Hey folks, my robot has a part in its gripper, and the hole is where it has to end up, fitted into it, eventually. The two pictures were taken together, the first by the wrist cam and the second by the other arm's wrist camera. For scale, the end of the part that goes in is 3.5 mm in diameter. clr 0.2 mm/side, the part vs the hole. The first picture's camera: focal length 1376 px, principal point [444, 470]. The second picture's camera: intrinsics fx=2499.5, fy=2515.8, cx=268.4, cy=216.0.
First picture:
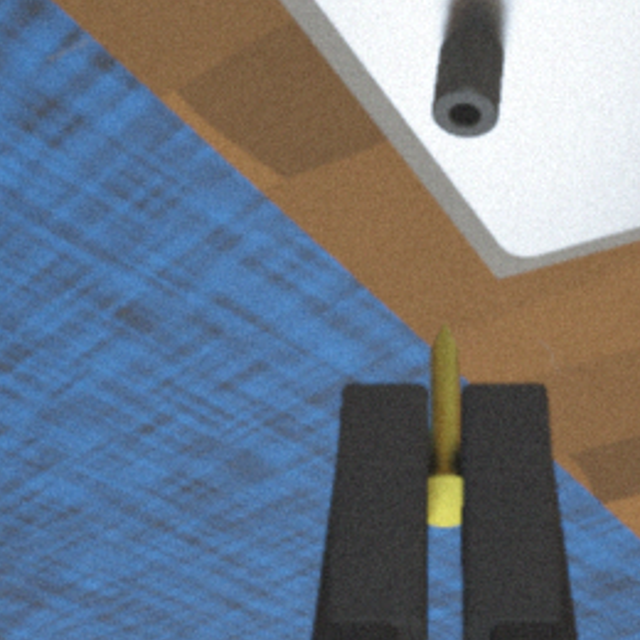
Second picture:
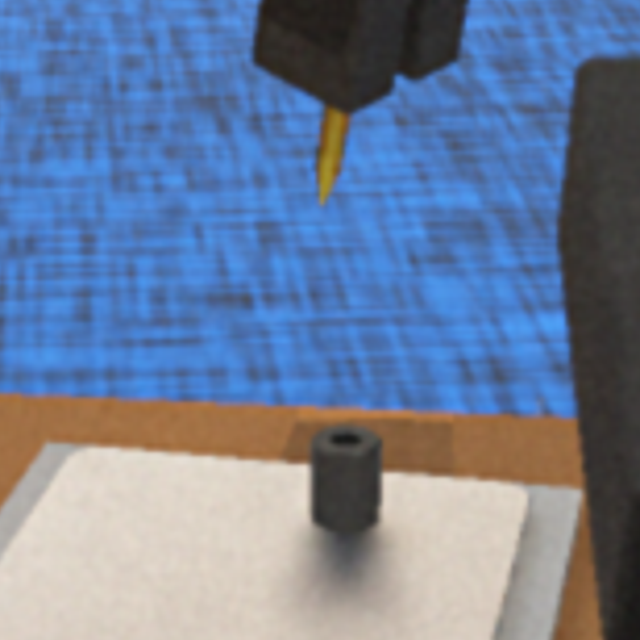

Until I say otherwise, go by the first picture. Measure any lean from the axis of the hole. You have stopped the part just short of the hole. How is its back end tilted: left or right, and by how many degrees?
Right, 4.0°
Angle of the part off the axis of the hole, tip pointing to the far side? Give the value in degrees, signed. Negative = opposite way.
14.7
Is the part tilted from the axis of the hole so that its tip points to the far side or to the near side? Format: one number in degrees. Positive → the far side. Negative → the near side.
14.7
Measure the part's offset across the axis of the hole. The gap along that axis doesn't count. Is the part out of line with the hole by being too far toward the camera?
No
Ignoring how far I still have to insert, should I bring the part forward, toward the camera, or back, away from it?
I should bring it forward.
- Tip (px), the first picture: [444, 324]
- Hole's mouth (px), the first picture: [464, 115]
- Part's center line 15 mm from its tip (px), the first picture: [444, 407]
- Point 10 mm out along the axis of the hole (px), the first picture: [458, 172]
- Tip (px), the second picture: [322, 203]
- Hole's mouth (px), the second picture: [346, 438]
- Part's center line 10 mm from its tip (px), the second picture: [333, 135]
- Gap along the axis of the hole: 0.0311 m
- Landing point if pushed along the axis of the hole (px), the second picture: [321, 430]
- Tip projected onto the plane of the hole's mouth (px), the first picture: [465, 137]
